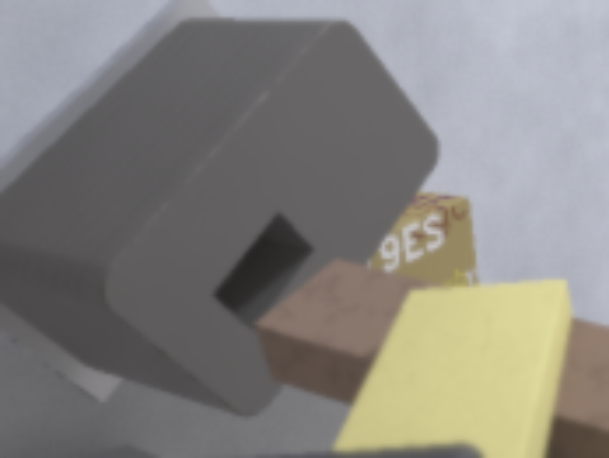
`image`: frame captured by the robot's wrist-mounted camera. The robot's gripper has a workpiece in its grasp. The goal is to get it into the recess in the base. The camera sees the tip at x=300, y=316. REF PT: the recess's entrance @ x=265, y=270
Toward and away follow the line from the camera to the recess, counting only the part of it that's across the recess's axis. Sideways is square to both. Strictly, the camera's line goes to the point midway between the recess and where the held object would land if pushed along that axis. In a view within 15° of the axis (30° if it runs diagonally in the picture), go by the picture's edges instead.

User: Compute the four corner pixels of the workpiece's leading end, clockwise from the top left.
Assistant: x=256, y=324, x=328, y=266, x=340, y=308, x=270, y=368
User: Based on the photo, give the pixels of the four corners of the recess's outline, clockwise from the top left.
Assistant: x=278, y=211, x=314, y=248, x=252, y=331, x=211, y=294
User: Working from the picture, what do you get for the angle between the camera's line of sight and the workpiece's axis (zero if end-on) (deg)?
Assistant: 47°
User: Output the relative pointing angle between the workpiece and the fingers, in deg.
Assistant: 65°
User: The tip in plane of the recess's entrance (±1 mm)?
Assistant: No
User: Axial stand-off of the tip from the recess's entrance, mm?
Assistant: 23 mm
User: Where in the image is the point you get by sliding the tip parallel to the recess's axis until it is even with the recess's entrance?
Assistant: x=201, y=293
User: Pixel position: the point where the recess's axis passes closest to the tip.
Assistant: x=362, y=290
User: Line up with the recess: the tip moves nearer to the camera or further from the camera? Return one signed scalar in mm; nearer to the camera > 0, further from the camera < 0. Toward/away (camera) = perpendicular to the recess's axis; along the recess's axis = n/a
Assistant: -10
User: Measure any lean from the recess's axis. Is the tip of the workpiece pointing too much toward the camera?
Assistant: Yes
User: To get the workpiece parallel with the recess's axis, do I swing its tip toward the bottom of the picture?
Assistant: Yes
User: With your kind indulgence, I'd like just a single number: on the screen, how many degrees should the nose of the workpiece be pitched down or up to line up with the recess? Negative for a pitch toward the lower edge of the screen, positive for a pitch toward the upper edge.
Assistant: -2°
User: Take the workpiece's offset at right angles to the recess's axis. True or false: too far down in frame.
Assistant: True
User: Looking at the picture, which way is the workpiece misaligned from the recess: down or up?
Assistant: Down
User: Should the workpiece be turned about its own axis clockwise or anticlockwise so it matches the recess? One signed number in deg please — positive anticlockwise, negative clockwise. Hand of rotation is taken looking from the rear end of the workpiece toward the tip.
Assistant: 21
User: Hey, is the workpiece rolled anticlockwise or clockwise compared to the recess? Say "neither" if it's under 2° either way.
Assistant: Clockwise
